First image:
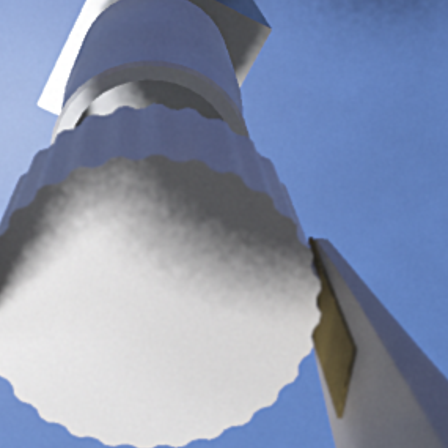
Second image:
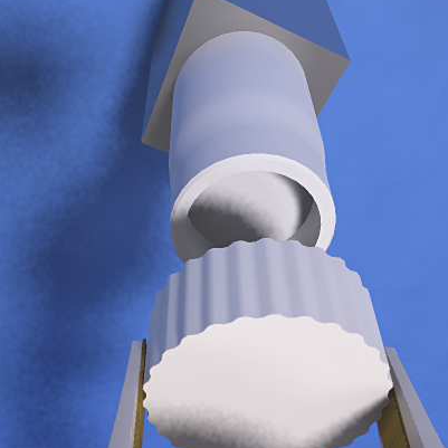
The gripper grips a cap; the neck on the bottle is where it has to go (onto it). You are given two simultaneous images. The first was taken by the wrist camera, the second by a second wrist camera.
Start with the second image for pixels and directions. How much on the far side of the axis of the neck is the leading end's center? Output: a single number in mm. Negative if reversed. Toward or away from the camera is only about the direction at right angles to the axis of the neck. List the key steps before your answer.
The second image: leading end at (259, 328), neck at (252, 231)
The first image: leading end at (151, 241), neck at (150, 159)
Let g be the gap along the axis, d the offset away from the second image's camera, and s the offset to the right in the second image
s ≈ -0.5 mm
In the second image it looks 23.8 mm out along the axis: 0.6 g + 0.8 d = 23.8
In the first image it looks 15.5 mm out along the axis: 0.39 g - 0.92 d + 0.1 s = 15.5
Solving: g = 39.7 mm, d = -0.1 mm
=> -0.1
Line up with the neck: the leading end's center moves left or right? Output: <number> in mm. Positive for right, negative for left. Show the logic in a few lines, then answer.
Leading end at (259, 328), neck at (252, 231)
Gap along the axis ≈ 40.0 mm
Pushed straight on, it lands at (250, 231)
Its miss has a component of 1.8 px left
Scale that way ≈ 3.41 px/mm
Offset = 1.8 / 3.41 = 0.5 mm
=> 0.5
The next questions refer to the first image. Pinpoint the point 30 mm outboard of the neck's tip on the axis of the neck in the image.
(149, 216)
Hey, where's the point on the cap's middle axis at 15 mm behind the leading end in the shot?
(150, 284)
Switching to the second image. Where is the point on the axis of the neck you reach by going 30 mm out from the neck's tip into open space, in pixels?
(258, 301)
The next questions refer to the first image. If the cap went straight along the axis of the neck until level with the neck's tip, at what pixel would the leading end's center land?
(153, 159)
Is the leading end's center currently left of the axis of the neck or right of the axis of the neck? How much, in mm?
0.5 mm right
